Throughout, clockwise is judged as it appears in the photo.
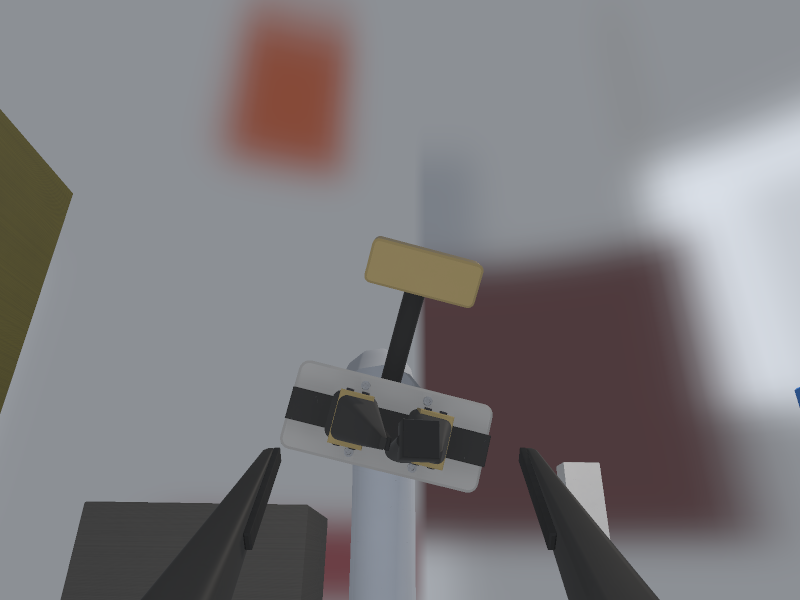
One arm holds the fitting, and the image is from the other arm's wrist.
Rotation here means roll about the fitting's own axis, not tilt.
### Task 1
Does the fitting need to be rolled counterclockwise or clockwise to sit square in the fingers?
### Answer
clockwise
